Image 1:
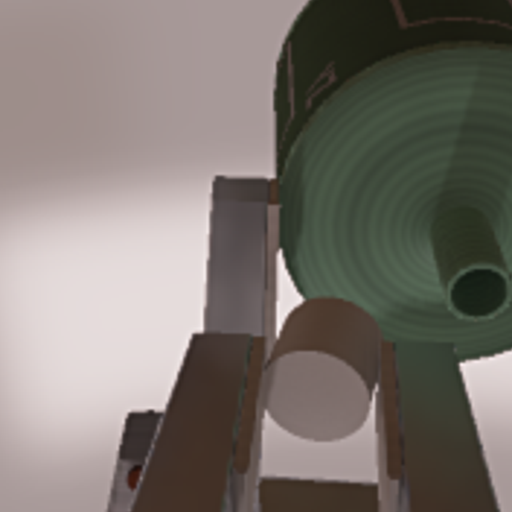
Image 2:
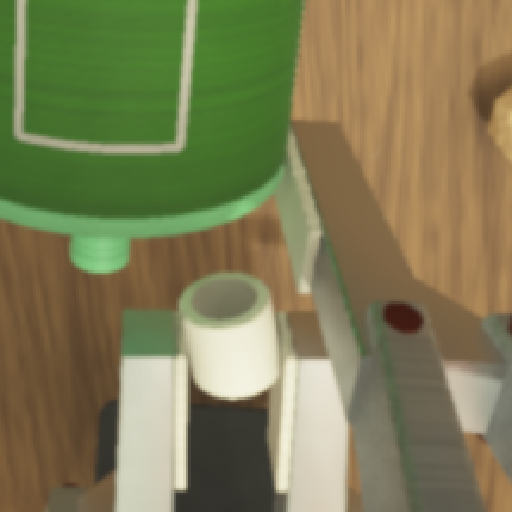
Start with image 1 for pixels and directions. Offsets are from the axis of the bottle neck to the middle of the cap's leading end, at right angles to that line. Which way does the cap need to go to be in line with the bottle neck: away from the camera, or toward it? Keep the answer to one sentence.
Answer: It needs to go toward the camera.

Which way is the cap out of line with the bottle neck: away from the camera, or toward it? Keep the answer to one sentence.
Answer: It is out of line away from the camera.

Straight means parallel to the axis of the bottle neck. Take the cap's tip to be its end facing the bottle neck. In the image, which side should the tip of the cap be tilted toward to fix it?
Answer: Left

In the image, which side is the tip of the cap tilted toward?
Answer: Right

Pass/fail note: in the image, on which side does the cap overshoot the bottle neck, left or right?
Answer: Left

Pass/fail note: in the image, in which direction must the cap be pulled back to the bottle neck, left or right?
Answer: Right

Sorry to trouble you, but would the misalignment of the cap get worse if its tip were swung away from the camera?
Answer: Yes
